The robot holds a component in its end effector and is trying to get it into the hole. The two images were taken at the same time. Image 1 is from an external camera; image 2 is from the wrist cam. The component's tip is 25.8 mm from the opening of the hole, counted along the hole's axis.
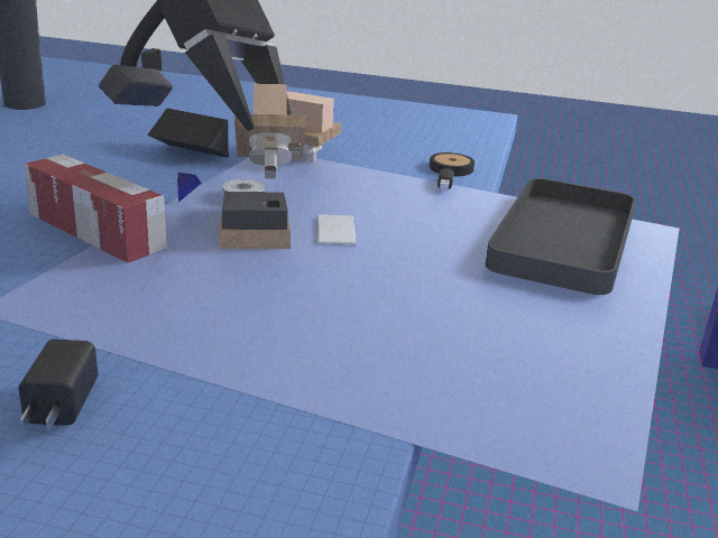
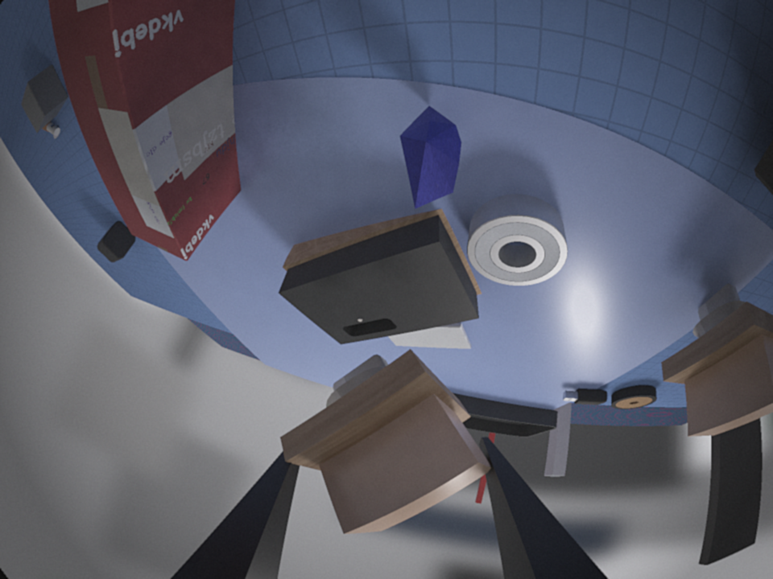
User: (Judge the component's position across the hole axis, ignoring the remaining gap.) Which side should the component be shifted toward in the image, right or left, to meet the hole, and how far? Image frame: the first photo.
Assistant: Right, 3 mm
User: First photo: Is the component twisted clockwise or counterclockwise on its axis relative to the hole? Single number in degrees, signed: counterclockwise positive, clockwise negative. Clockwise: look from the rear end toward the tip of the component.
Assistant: -1
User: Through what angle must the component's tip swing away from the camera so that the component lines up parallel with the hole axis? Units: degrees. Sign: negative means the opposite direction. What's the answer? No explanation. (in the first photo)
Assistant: 32
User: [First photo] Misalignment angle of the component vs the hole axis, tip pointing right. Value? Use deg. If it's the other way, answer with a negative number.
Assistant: 1
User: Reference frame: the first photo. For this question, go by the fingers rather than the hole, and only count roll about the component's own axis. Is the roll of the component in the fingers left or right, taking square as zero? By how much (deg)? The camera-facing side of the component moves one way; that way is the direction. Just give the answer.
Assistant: 30° right
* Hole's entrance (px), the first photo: (273, 204)
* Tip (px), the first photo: (270, 172)
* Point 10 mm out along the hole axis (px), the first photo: (273, 191)
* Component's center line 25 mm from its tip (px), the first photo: (270, 144)
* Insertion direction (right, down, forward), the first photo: [-0.03, 0.96, 0.27]
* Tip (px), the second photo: (358, 373)
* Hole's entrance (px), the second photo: (368, 328)
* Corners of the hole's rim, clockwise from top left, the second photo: (340, 327), (388, 317), (398, 328), (351, 337)
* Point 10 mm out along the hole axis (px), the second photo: (366, 345)
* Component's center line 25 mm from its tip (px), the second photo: (378, 417)
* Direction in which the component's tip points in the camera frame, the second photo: [-0.40, -0.53, 0.75]
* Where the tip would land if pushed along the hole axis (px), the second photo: (366, 325)
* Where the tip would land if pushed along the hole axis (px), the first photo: (270, 204)
